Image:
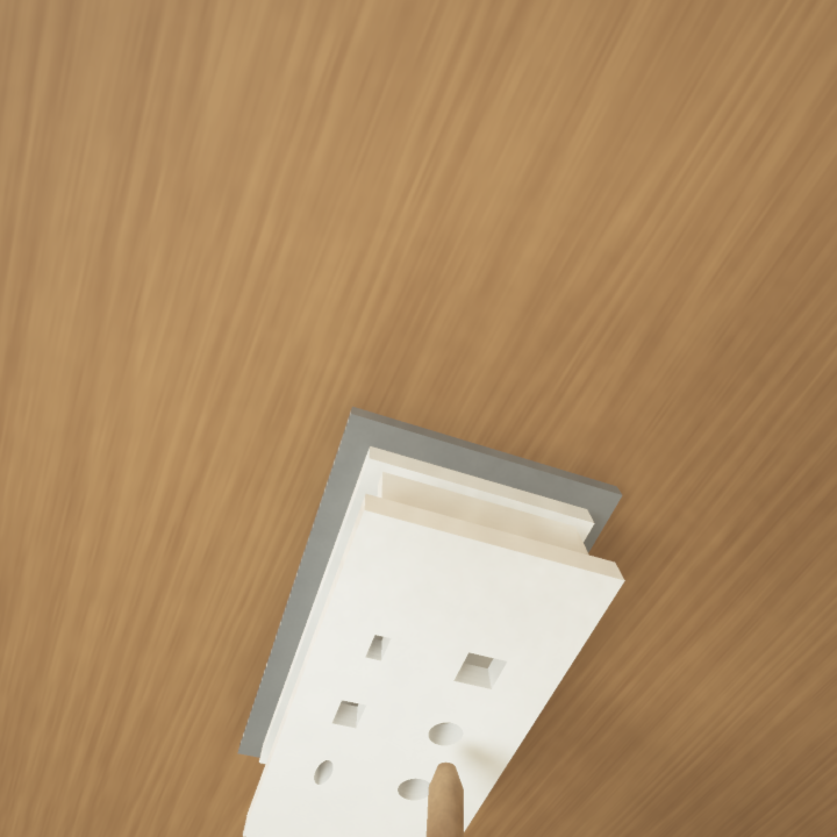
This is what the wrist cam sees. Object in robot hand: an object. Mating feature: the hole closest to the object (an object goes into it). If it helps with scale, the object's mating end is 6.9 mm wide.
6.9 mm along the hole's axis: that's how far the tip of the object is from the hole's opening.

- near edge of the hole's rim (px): (444, 722)
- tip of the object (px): (446, 767)
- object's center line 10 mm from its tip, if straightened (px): (450, 820)
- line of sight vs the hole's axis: 54.6°
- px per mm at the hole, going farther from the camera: 3.1

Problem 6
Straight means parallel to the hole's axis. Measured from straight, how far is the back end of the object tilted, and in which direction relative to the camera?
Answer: 5.0°, away from the camera

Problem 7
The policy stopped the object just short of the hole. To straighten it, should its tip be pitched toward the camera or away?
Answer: Its tip should be pitched away from the camera.
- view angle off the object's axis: 62.3°
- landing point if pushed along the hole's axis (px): (444, 735)
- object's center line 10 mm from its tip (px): (445, 822)
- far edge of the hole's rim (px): (446, 745)
